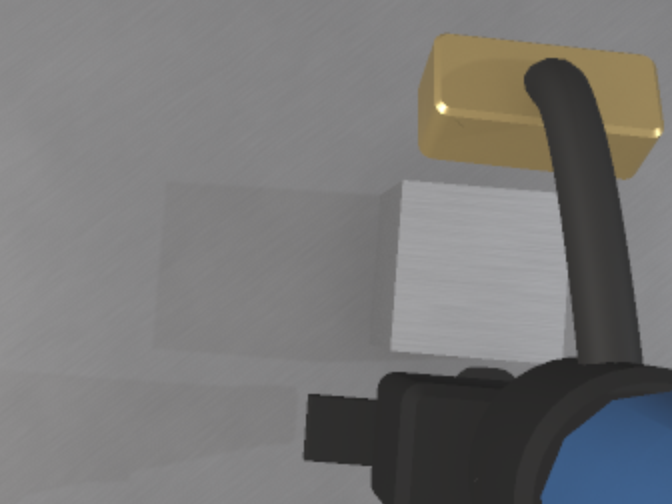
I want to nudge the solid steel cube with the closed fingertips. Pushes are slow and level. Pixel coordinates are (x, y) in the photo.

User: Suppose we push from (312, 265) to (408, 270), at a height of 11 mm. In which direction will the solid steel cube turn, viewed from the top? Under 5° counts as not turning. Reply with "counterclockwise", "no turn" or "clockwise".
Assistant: no turn
